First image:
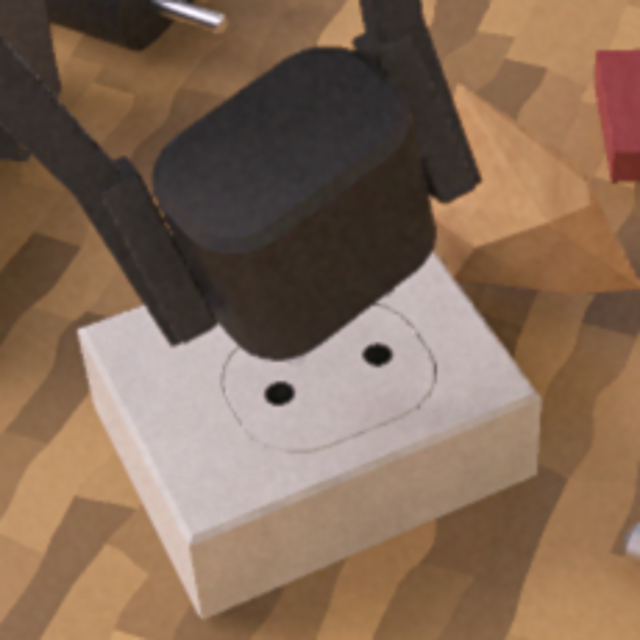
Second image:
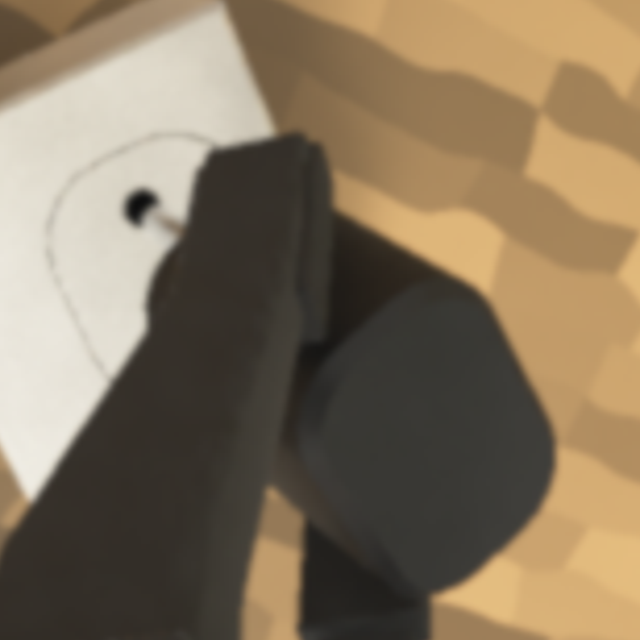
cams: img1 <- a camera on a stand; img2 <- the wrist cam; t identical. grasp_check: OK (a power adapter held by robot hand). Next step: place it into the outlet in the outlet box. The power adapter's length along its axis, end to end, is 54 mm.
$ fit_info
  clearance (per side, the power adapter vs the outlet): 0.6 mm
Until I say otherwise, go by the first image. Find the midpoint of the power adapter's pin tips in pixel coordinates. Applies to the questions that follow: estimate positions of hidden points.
(340, 322)

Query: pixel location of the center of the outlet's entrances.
(329, 374)

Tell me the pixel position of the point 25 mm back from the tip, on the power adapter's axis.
(314, 245)

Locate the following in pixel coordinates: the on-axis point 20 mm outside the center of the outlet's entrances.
(323, 297)

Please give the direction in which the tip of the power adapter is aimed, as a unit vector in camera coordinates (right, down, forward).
[0.12, 0.53, 0.84]

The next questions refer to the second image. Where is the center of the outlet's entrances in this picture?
(169, 268)

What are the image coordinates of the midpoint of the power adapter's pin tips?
(191, 273)

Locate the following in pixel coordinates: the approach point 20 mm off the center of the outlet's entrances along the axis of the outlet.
(216, 306)

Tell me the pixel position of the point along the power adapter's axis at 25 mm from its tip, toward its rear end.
(295, 347)

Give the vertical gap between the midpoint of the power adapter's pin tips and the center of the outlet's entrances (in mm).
12

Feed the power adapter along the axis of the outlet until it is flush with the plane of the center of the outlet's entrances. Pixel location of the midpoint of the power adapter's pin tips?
(162, 251)

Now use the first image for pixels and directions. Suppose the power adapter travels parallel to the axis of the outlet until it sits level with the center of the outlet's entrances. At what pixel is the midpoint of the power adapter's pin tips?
(343, 369)

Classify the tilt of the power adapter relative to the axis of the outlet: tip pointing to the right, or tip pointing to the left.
right

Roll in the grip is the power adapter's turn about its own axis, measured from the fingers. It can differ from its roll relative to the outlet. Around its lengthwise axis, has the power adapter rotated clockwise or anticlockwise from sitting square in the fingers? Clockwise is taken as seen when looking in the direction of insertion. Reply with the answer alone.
anticlockwise

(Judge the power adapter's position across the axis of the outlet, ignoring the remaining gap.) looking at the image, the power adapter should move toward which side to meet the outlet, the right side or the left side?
the left side

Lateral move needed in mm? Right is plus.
-3 mm

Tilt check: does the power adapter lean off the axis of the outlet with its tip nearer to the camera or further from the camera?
further

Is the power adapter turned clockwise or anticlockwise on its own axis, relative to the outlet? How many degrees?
11.0° anticlockwise

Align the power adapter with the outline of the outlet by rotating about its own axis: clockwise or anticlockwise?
clockwise

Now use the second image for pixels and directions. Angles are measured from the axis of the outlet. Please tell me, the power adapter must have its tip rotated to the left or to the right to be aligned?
To the right.

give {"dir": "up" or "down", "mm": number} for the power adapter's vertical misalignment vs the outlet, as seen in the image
{"dir": "up", "mm": 3}
